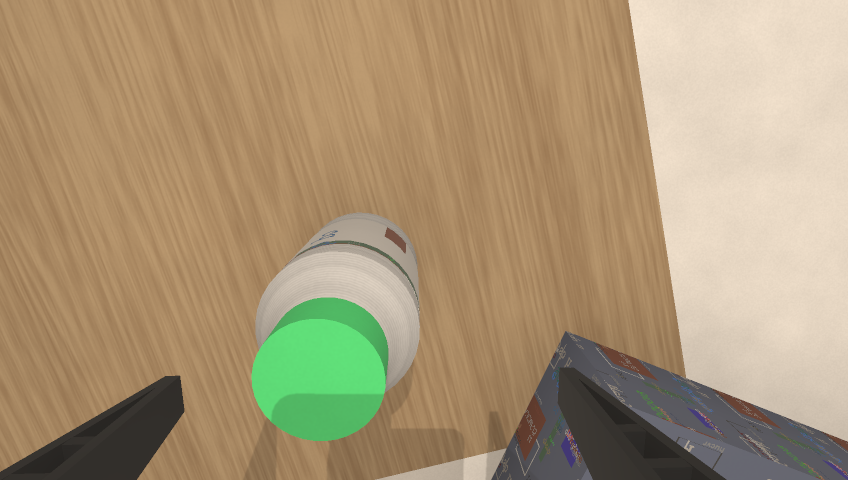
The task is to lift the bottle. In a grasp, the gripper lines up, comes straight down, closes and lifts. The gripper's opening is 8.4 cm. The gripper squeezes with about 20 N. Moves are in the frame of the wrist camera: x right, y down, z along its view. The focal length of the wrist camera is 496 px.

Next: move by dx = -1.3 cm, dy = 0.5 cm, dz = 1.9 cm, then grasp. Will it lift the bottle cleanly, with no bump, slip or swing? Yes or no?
No
